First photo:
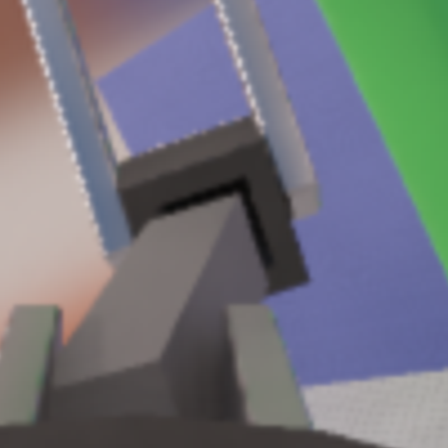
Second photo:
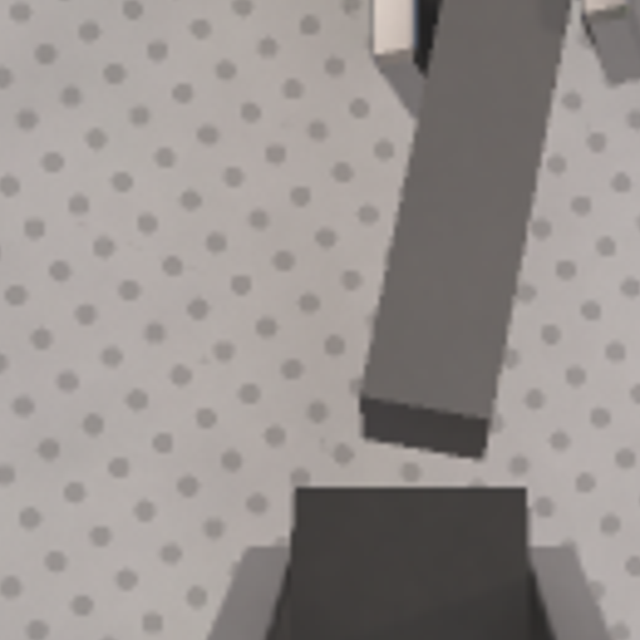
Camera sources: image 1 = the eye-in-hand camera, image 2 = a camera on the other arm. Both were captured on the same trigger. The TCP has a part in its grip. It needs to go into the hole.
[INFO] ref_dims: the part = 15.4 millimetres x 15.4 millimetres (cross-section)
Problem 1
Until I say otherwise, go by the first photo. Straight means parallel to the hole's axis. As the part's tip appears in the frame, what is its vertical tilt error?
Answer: Tip tilted up
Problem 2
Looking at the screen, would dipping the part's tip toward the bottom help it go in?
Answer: Yes
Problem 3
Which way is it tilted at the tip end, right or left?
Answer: right
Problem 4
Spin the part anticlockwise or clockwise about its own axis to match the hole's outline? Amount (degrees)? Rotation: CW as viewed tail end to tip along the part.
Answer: 0°
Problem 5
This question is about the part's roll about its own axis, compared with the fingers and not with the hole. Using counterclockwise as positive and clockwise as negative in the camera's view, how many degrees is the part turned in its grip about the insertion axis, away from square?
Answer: +20°
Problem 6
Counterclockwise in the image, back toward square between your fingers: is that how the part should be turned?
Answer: No
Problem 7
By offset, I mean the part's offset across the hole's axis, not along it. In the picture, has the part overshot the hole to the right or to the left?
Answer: It has overshot to the left.
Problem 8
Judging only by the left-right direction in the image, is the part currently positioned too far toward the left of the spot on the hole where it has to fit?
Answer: Yes
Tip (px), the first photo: [208, 252]
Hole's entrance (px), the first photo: [215, 236]
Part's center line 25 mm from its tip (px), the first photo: [185, 299]
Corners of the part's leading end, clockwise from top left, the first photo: [148, 221], [238, 194], [268, 283], [178, 309]
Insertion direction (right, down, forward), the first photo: [0.03, -0.29, 0.96]
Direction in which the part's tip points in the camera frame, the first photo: [0.20, -0.35, 0.91]
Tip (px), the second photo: [424, 429]
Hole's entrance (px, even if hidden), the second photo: [410, 517]
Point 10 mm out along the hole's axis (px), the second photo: [410, 436]
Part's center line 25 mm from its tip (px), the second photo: [461, 240]
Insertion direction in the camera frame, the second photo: [0.00, 0.98, -0.20]
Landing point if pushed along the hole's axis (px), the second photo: [424, 517]
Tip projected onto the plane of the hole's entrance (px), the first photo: [205, 239]
